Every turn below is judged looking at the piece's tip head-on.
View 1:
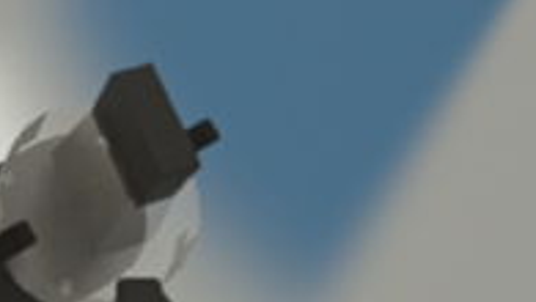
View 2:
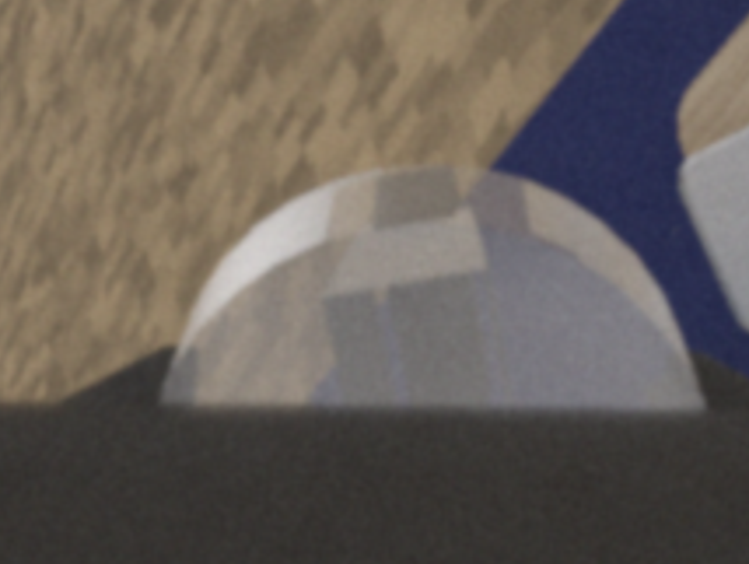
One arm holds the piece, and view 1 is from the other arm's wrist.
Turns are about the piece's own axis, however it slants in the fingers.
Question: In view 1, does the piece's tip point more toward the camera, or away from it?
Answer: Toward

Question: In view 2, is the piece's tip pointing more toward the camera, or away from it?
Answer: Away

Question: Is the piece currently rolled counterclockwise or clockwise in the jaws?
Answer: Clockwise

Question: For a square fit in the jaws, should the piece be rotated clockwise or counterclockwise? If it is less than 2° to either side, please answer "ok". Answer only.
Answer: Counterclockwise
